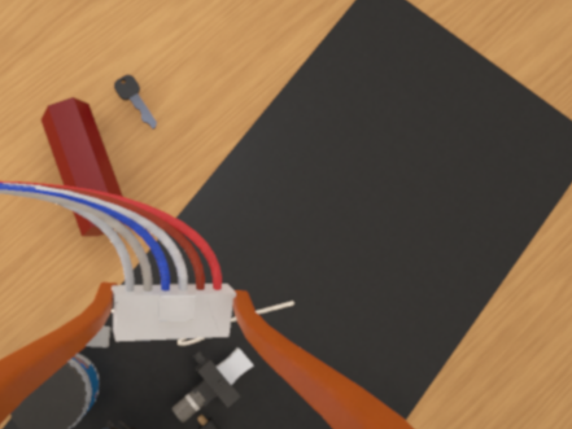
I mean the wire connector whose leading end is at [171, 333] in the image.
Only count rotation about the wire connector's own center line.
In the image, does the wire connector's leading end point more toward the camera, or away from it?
Away

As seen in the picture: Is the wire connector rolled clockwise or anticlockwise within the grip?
Anticlockwise

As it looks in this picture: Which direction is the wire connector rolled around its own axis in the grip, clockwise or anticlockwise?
Anticlockwise

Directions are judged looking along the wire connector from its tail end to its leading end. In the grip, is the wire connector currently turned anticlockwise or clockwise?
Anticlockwise
